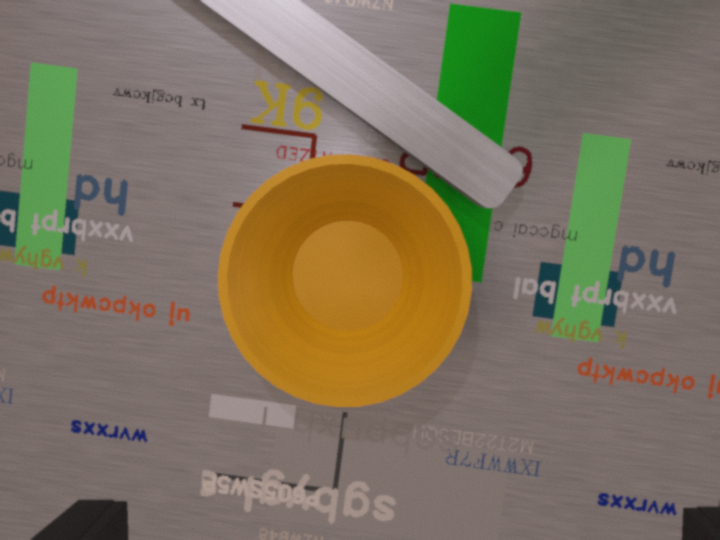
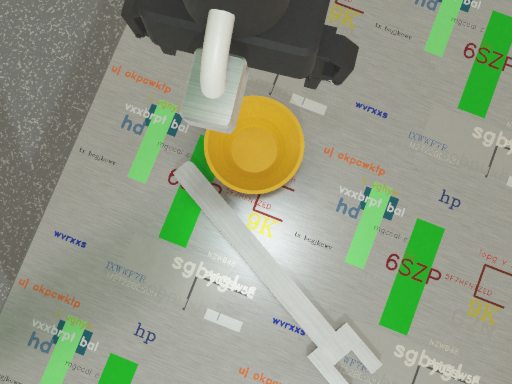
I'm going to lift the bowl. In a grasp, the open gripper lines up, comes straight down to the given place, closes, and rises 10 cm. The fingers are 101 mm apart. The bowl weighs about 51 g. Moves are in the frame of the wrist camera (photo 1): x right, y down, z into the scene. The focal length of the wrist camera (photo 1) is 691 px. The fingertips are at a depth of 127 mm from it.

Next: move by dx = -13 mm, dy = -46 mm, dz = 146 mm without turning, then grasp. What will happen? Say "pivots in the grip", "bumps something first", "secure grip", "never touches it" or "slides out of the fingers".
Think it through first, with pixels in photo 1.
Open fingertips: (219, 279) and (474, 279)
Their height above the table: 13 mm
Way in: clear.
The fingers overlap it by 17 mm from their tips.
Width at the pads: 93 mm
Once gripped, the pads press on it head-on.
Weight: about 51 g
Center of mass: (346, 278), 2 mm horizontally from the middle of where it's gripped
The pads can hold that.
Answer: secure grip

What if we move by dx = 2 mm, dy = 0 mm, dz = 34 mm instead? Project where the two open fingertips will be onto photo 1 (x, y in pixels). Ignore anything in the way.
(188, 481) and (622, 485)
